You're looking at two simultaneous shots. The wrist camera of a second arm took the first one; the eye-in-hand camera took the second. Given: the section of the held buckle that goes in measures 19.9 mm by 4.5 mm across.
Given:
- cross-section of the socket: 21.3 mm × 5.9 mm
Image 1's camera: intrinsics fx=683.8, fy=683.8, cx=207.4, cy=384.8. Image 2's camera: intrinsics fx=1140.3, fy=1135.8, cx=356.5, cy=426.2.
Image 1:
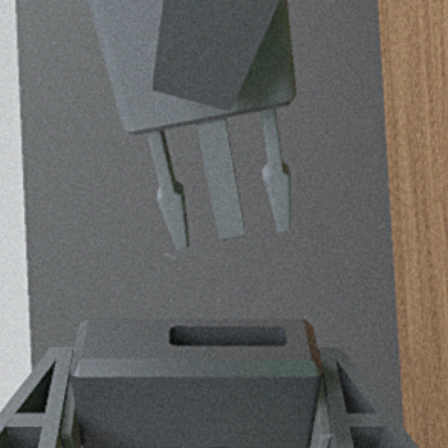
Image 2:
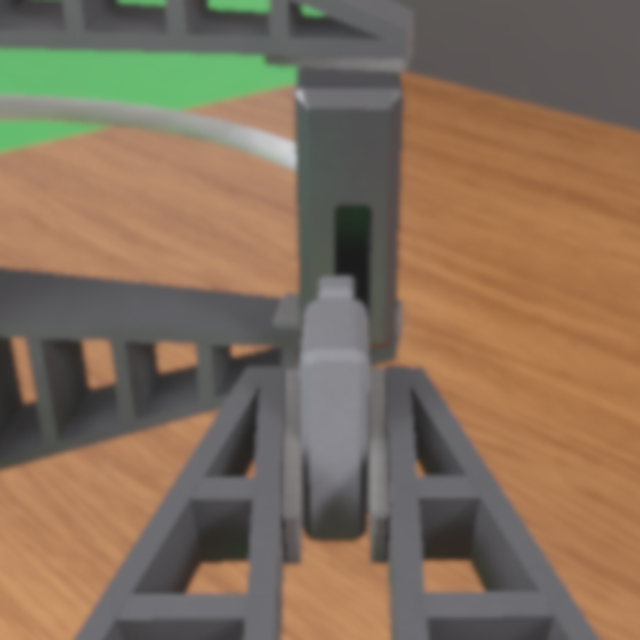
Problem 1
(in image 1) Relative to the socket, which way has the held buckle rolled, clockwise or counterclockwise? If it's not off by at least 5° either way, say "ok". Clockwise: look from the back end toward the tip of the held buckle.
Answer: ok
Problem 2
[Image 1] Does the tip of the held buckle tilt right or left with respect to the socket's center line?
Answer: Right
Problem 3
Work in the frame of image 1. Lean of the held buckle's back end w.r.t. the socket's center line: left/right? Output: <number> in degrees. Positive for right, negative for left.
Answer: -11.4
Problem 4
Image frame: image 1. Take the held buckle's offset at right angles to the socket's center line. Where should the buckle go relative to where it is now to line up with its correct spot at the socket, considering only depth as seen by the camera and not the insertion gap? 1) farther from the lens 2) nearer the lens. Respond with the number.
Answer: 1
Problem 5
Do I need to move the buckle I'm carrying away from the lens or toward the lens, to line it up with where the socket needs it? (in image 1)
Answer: I need to move it away from the lens.
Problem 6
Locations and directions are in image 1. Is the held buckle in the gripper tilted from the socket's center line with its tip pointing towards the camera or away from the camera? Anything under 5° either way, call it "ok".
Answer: ok
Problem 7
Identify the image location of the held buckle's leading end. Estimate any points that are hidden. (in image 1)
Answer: (232, 232)
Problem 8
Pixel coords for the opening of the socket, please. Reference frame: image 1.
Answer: (228, 335)
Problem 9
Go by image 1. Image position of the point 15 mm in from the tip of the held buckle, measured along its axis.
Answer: (214, 140)
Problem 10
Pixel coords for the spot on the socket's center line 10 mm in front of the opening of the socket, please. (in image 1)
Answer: (229, 289)
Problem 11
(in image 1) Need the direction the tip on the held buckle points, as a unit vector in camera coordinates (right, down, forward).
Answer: [0.19, 0.73, 0.66]
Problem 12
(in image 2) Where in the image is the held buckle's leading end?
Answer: (336, 337)
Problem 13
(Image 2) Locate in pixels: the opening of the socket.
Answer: (352, 266)
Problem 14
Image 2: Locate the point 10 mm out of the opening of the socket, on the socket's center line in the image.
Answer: (353, 297)
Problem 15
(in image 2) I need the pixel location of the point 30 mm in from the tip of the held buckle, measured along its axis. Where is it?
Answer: (335, 422)
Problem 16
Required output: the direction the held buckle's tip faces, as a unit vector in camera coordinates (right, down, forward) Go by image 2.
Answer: [-0.01, -0.41, 0.91]
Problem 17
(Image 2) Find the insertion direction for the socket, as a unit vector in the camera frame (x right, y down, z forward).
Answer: [-0.01, -0.58, 0.81]
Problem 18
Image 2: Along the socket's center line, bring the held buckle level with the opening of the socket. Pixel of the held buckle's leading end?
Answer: (336, 265)
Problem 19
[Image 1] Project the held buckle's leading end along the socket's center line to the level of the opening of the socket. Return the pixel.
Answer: (227, 344)
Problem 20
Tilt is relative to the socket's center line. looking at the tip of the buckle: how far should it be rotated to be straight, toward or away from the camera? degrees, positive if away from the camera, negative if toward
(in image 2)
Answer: -11.5°
